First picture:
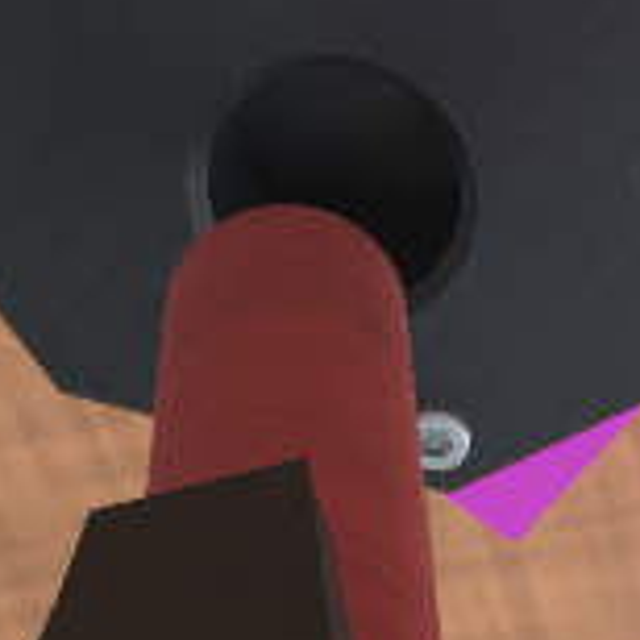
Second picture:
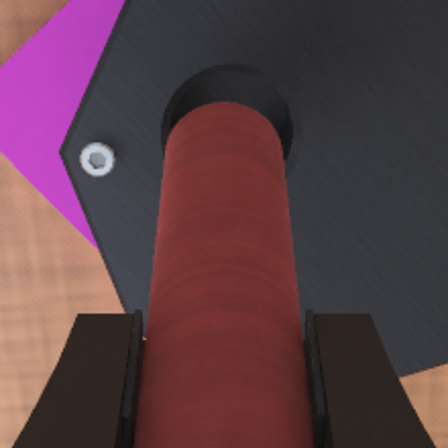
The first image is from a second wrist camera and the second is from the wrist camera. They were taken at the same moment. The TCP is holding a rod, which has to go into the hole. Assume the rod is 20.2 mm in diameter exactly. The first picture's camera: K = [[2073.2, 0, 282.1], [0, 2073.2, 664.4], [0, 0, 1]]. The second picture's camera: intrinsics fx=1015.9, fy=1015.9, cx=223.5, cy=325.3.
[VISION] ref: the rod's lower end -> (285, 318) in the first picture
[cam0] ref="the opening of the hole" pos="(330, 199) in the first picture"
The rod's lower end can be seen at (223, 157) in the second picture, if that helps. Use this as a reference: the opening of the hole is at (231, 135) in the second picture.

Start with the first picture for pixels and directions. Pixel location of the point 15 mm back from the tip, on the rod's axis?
(285, 402)

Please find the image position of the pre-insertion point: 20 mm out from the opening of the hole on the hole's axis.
(289, 299)

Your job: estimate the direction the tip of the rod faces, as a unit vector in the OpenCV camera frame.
[0.00, -0.58, 0.82]

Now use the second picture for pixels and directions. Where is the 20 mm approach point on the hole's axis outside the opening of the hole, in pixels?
(234, 164)

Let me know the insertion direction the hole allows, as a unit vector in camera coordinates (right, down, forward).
[-0.02, -0.41, 0.91]

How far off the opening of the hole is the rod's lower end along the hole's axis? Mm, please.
19.4 mm

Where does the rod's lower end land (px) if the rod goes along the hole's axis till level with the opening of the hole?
(222, 130)

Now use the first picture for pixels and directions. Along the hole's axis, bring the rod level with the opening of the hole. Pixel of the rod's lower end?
(324, 220)

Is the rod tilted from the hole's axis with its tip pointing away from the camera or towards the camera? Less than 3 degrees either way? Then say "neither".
away

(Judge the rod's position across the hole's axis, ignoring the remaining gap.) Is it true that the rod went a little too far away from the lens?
Yes

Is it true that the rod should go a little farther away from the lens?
No

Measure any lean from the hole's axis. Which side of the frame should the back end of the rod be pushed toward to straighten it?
Left

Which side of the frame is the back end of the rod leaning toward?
Right

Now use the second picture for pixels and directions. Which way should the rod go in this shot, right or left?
It should go right.
